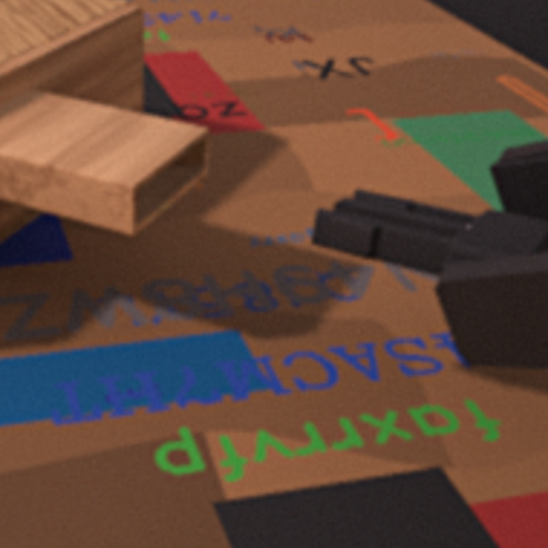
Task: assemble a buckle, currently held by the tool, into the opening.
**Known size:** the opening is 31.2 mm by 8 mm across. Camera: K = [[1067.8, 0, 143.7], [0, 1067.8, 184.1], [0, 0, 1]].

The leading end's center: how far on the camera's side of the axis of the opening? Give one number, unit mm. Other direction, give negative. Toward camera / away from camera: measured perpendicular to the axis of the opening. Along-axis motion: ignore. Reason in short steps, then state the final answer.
Leading end at [335, 215], opening at [172, 179]
Gap along the axis ≈ 34.4 mm
Pushed straight in, it lands at [181, 177]
Its miss has a component of 8.1 px away from the camera
Scale that way ≈ 1.91 px/mm
Offset = 8.1 / 1.91 = 4.2 mm
So: -4.2
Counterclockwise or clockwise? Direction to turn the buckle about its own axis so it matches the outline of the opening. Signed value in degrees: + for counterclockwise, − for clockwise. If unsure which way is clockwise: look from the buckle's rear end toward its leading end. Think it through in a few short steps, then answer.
Across its leading end, its midline runs from [332, 231] to [338, 198]
Matched to the opening, that would run from [334, 230] to [337, 199]
So it's rolled about 14° clockwise
So: 14
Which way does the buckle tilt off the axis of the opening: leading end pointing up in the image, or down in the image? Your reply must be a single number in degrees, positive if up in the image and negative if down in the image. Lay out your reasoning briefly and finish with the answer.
Leading end at [335, 215]
30 mm back along its center line: [488, 251]
If it were straight, that would be at [488, 252]
The difference has a component of 1.4 px up in the image
At about 5.35 px/mm, that's 1.4 / 5.35 = 0.3 mm
Its rear end leans asin(0.3 / 30) = 1° that way, so its leading end points down in the image
So: -1
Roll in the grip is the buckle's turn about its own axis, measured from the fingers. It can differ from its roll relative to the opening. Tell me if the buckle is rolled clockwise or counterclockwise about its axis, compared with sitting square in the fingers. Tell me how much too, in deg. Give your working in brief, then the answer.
Across its leading end, its midline runs from [332, 231] to [338, 198]
Square in the fingers, that would run from [335, 229] to [336, 200]
So it's rolled about 22° clockwise
So: Clockwise, 22 deg
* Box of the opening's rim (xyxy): [136, 136, 206, 226]
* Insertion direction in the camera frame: [-0.88, -0.22, 0.43]
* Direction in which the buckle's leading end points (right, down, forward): [-0.88, -0.21, 0.43]
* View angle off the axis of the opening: 66 deg
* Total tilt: 1 deg
